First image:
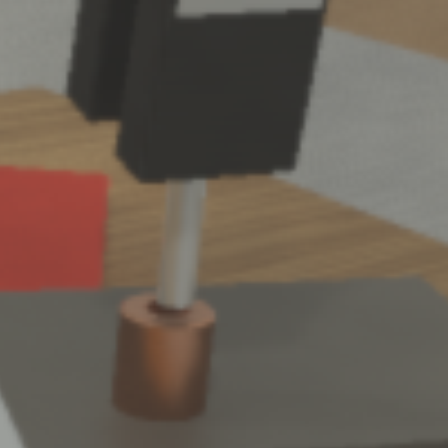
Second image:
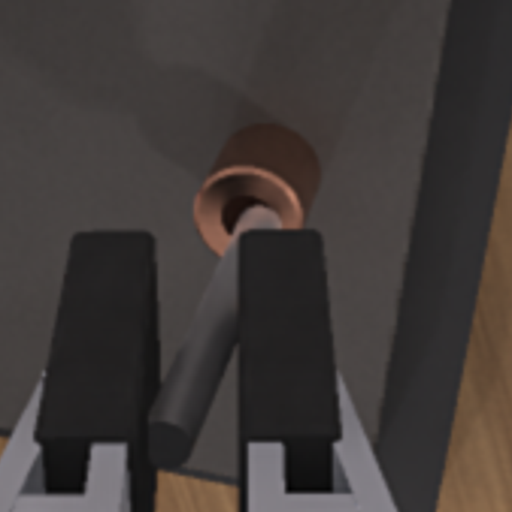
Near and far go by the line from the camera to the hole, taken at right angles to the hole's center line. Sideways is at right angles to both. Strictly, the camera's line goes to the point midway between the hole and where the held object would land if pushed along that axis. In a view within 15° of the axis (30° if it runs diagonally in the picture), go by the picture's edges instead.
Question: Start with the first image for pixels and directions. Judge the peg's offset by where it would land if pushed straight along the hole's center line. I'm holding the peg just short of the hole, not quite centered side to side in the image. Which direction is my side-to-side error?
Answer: Rightward.

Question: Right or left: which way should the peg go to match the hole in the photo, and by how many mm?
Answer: Left, 0.7 mm

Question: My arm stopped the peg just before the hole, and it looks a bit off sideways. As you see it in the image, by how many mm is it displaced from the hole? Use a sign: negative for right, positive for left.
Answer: -0.7 mm

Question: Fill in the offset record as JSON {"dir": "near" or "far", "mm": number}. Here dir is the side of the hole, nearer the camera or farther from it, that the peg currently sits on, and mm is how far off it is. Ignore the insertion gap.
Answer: {"dir": "near", "mm": 1.3}

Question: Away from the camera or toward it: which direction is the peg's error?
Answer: Toward the camera.
